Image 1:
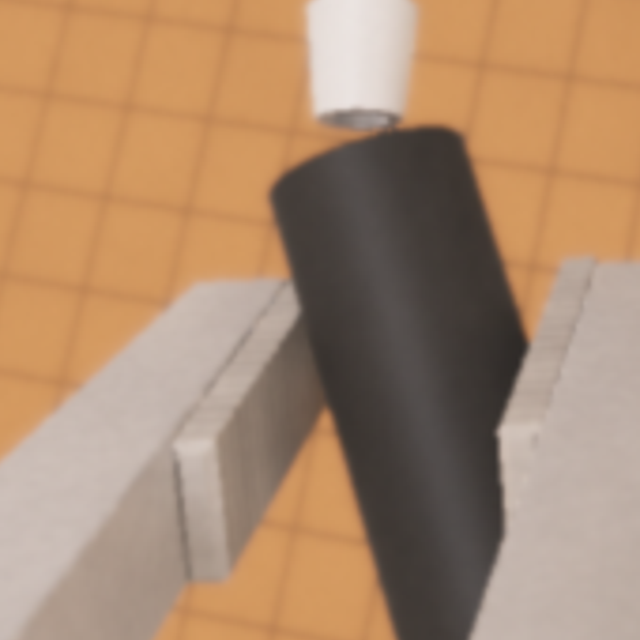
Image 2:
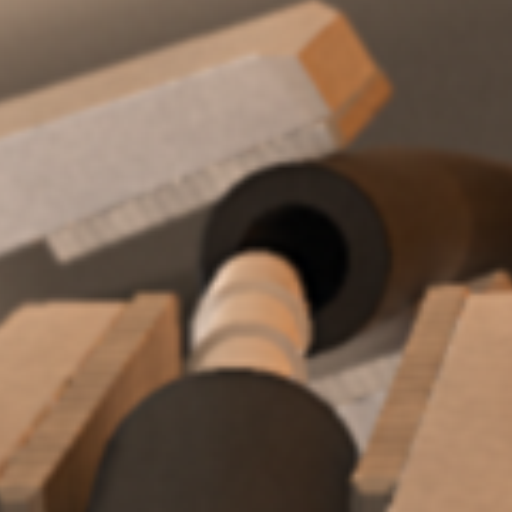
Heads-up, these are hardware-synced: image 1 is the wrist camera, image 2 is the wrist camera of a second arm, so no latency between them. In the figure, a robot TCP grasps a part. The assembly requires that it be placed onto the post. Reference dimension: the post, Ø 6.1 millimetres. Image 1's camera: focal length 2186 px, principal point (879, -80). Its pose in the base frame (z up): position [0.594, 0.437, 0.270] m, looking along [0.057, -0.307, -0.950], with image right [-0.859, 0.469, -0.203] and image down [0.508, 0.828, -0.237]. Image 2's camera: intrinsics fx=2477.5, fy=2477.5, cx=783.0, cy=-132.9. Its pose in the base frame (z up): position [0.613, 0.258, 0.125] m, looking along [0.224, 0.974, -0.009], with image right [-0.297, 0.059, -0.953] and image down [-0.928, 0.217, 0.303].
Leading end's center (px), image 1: (365, 162)
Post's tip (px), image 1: (359, 119)
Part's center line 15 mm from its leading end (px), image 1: (444, 420)
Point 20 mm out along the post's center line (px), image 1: (345, 494)
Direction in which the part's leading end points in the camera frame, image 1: [-0.35, -0.89, 0.28]
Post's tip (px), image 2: (256, 294)
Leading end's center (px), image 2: (293, 260)
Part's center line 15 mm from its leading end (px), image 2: (348, 241)
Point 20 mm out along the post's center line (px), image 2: (269, 191)
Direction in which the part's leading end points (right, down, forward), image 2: [-0.03, -0.08, -1.00]
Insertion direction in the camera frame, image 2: [0.17, 0.16, -0.97]
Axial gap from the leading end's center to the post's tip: 1.8 mm
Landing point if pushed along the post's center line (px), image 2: (292, 270)
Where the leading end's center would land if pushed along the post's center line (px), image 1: (366, 131)
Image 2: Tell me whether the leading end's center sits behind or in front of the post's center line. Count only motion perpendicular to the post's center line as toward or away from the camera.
In front
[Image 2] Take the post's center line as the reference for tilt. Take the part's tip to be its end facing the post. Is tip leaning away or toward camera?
toward
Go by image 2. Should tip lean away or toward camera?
away
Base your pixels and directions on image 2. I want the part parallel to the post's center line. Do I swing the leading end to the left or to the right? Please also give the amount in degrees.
13° right
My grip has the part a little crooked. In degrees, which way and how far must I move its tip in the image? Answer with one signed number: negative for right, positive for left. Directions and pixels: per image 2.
-13°
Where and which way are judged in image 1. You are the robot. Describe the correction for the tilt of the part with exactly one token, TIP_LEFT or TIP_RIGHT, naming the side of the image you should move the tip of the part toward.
TIP_RIGHT
